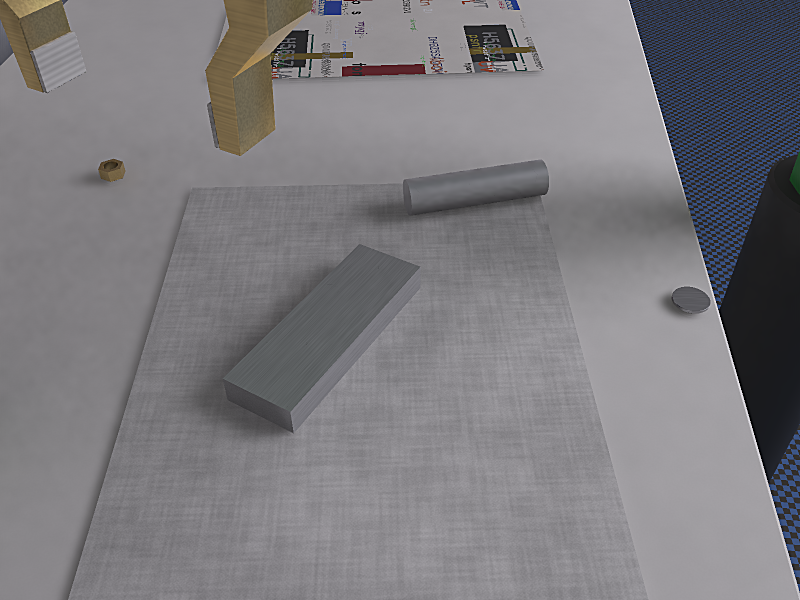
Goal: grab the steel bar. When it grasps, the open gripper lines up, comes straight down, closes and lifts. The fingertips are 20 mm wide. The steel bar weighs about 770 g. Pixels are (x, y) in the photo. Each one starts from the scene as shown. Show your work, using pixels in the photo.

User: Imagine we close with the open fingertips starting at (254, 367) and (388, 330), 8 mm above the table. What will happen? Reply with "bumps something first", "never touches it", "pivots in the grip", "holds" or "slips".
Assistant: Way in: a finger hits the steel bar at (384, 307).
Answer: bumps something first

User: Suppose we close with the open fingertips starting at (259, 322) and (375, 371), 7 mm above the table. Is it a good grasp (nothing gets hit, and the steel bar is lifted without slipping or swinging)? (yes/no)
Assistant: Way in: clear.
The fingers overlap it by 10 mm from their tips.
Width at the pads: 44 mm
Once gripped, the pads press on it head-on.
Weight: about 770 g
Center of mass: (329, 329), 14 mm horizontally from the middle of where it's gripped
The pads can hold that.
Answer: yes

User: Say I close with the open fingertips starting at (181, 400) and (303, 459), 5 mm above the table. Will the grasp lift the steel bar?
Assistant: Way in: clear.
Between the pads: nothing. They close 4 mm to the side of it.
Answer: No.

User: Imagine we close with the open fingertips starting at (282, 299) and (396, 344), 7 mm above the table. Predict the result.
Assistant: Way in: clear.
The fingers overlap it by 10 mm from their tips.
Width at the pads: 44 mm
Once gripped, the pads press on it head-on.
Weight: about 770 g
Center of mass: (329, 329), 9 mm horizontally from the middle of where it's gripped
The pads can hold that.
Answer: It's held firmly, and lifts cleanly.

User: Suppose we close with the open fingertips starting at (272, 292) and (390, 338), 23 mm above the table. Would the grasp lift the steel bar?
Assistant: Way in: clear.
Between the pads: nothing. They close 6 mm short of it.
Answer: No.
